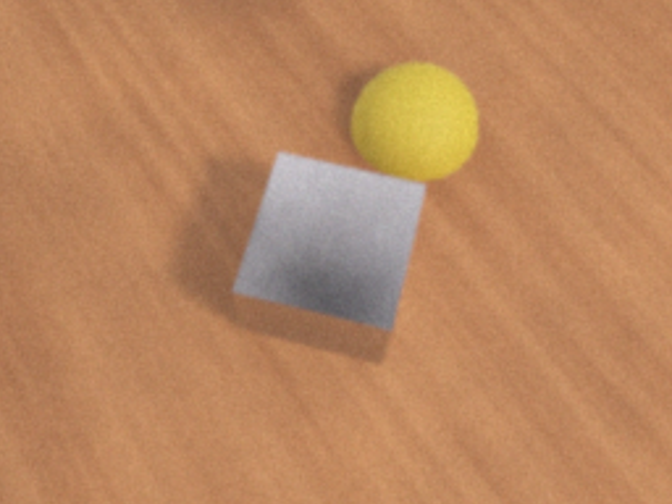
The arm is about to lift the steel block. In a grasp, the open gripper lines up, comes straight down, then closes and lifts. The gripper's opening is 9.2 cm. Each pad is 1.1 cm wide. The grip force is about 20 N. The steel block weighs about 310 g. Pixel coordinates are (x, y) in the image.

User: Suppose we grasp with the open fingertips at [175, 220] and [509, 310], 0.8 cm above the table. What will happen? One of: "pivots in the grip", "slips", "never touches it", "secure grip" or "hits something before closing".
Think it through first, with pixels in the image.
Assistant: Way in: clear.
The fingers overlap it by 1.7 cm from their tips.
Width at the pads: 3.8 cm
Once gripped, the pads press on it head-on.
Weight: about 310 g
Center of mass: [330, 259], 0.1 cm horizontally from the middle of where it's gripped
The pads can hold that.
Answer: secure grip
